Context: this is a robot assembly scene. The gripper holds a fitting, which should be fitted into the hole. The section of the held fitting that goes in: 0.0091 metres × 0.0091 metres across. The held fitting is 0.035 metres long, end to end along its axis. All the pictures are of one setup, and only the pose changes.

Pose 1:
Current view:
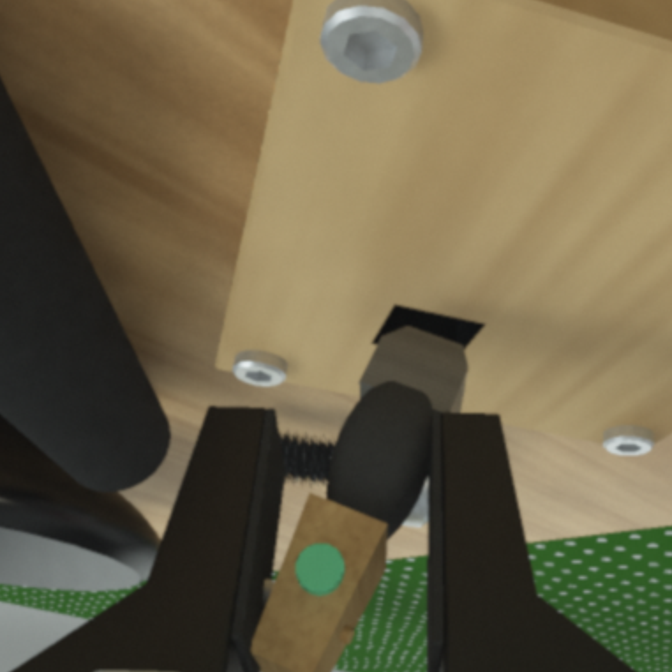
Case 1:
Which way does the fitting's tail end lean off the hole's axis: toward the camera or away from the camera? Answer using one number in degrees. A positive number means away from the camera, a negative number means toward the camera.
-5.5

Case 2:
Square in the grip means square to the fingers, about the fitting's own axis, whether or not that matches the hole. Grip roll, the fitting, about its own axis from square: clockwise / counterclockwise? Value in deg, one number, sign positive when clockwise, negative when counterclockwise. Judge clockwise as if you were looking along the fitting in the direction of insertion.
+0.7

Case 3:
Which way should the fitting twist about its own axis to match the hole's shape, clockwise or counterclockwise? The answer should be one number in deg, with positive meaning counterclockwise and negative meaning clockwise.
-15.9

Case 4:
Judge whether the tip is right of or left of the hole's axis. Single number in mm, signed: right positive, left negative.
+1

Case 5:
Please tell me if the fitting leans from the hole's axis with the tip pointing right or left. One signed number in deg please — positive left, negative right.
-17.2

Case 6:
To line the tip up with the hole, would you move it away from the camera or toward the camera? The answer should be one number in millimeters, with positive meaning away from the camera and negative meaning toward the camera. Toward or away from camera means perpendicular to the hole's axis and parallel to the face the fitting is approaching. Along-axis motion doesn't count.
+6
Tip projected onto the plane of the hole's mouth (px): (437, 308)
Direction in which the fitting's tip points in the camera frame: [0.38, -0.78, 0.49]

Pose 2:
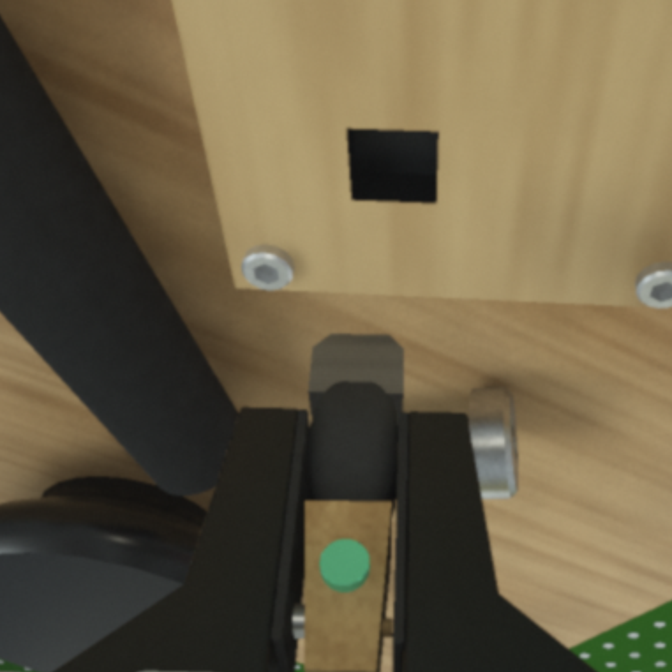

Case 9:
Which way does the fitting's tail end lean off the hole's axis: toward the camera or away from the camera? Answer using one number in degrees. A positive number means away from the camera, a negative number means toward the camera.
+1.1

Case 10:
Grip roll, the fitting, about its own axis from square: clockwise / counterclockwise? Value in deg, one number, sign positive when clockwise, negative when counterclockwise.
0.0

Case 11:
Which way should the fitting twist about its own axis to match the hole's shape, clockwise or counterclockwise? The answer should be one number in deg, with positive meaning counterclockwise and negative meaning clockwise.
+1.4

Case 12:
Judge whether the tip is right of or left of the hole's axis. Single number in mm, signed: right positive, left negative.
-1

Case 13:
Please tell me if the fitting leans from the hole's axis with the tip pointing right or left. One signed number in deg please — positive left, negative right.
+3.7

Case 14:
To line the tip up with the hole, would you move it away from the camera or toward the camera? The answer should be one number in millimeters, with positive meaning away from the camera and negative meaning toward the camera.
-7
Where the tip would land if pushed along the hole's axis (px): (379, 214)
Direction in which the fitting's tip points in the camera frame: [0.02, -0.77, 0.64]
